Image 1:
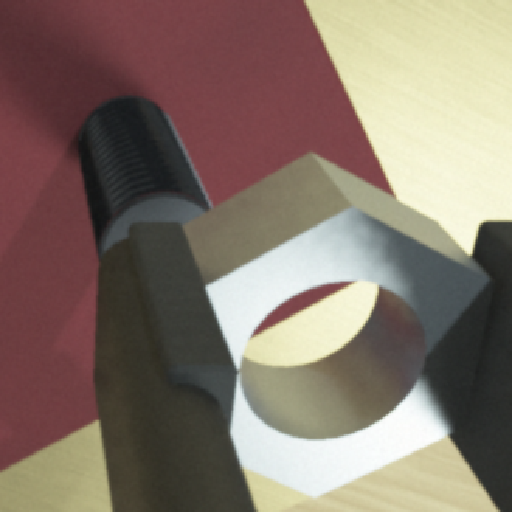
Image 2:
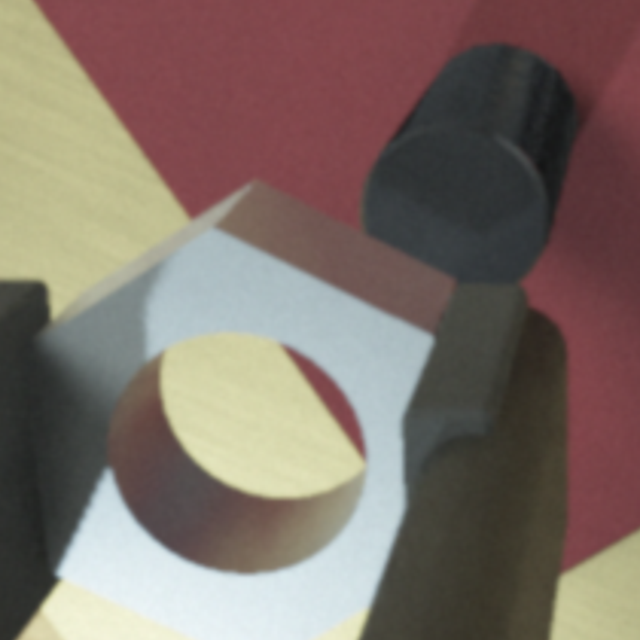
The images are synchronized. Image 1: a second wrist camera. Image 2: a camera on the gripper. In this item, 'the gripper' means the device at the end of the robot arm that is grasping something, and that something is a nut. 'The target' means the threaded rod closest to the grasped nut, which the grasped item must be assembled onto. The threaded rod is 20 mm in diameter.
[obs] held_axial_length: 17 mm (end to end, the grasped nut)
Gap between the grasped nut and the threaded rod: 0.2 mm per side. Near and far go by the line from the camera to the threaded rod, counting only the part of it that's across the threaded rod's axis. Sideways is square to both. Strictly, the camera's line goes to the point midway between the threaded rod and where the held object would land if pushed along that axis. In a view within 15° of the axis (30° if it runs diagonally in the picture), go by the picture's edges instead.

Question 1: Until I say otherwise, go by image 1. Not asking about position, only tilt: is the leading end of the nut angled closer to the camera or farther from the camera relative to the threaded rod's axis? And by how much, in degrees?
0 degrees
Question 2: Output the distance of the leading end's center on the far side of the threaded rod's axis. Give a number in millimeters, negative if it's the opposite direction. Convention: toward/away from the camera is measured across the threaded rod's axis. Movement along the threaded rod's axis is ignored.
-2
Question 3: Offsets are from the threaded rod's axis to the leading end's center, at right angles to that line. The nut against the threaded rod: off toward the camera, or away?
toward the camera
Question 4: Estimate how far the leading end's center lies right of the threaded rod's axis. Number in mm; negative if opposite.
14
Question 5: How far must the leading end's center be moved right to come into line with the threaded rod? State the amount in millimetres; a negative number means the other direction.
-14
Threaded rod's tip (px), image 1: [161, 252]
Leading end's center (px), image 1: [294, 295]
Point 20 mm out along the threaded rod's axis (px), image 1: [181, 312]
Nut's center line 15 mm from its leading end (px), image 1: [327, 355]
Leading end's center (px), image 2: [279, 387]
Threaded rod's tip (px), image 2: [453, 217]
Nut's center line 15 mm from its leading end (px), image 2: [243, 447]
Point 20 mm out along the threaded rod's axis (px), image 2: [429, 269]
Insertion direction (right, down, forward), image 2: [0.01, -0.30, 0.95]
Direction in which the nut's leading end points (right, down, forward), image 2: [0.00, -0.30, 0.95]
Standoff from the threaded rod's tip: 31 mm
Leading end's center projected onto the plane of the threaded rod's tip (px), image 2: [338, 292]
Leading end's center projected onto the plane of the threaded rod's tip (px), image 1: [244, 203]
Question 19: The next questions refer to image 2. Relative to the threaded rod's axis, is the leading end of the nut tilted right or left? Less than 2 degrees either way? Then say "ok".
ok
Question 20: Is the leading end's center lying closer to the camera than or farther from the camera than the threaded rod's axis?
Farther
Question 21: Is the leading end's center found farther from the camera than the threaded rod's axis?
Yes
